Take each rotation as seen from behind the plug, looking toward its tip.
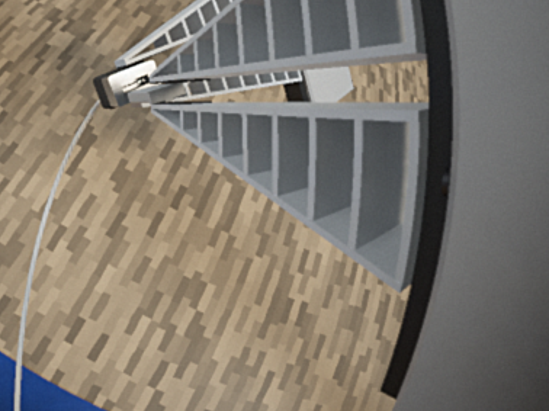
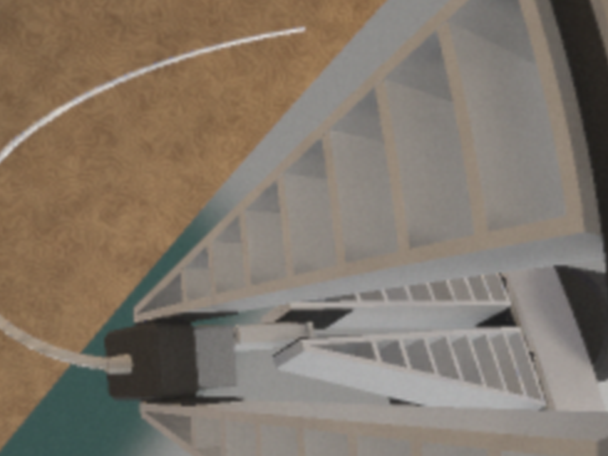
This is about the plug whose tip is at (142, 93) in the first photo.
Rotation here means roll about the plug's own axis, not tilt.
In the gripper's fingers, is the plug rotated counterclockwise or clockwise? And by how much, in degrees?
counterclockwise, 13°
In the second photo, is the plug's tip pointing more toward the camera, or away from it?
toward
